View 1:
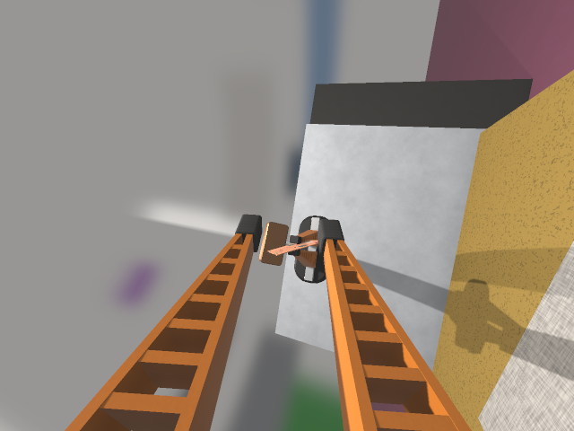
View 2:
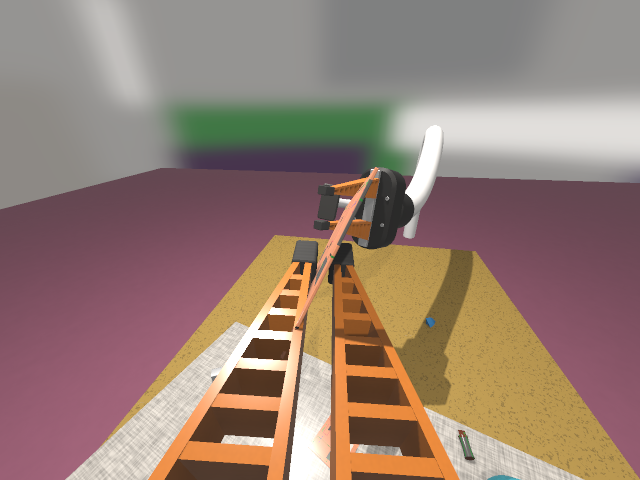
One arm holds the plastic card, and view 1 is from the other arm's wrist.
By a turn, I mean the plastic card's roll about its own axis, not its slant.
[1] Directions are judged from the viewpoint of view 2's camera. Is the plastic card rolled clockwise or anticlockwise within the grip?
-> Clockwise
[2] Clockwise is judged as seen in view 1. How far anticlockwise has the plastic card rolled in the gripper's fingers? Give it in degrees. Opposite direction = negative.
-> 22.9
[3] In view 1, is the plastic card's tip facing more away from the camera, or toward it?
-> Toward
